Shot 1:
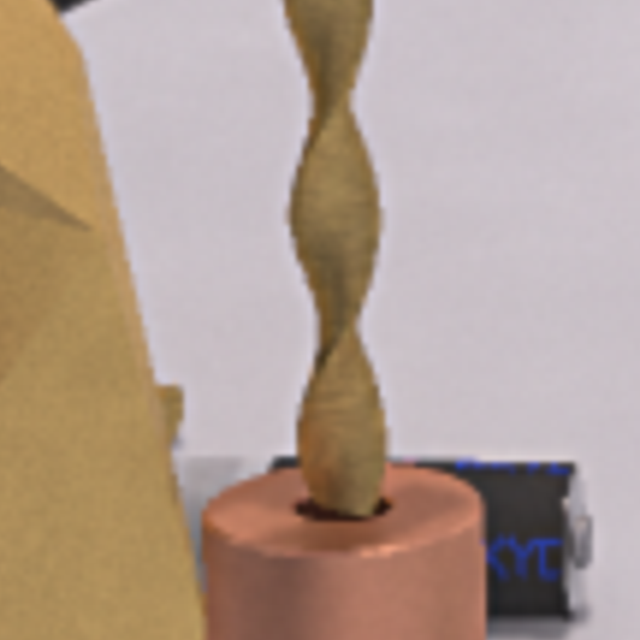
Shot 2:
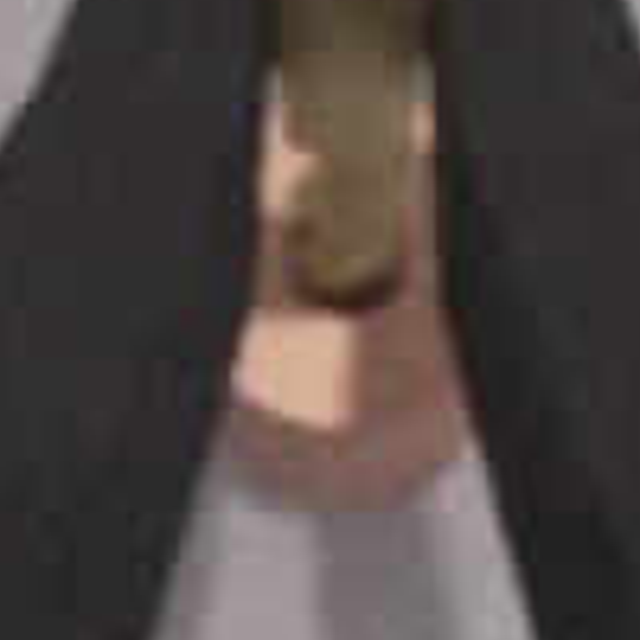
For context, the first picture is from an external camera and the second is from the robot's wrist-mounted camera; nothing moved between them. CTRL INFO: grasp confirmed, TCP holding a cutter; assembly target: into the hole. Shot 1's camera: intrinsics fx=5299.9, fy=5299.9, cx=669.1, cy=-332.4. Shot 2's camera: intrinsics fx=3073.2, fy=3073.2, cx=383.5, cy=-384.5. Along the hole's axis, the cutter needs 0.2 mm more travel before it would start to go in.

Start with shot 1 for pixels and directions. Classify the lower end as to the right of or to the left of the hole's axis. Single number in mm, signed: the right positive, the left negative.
0
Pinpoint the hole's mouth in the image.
(342, 505)
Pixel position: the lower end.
(343, 503)
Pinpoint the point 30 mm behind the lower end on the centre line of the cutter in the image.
(331, 102)
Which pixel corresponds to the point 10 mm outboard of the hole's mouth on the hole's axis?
(338, 372)
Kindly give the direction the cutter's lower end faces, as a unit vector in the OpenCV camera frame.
[0.02, 0.99, 0.17]
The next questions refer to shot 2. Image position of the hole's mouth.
(347, 257)
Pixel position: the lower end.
(347, 256)
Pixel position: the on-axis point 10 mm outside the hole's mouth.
(347, 224)
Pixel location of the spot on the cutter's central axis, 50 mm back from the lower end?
(350, 44)
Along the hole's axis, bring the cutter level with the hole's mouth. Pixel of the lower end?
(347, 256)
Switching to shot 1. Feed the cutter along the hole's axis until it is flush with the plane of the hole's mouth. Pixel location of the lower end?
(343, 505)
